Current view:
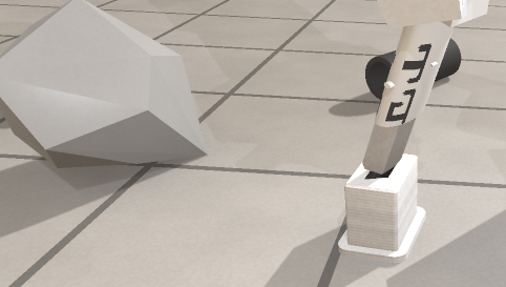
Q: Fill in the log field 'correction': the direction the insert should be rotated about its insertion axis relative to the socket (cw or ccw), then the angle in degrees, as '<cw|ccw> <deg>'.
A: ccw 16

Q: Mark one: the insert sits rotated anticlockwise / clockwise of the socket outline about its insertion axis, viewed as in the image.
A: clockwise

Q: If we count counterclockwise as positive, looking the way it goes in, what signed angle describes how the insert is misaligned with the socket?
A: -16°

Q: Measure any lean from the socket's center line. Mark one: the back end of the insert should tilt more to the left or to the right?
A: left

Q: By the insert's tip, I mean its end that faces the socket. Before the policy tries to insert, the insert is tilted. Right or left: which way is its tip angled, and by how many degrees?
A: Left, 17 degrees

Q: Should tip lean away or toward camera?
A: toward
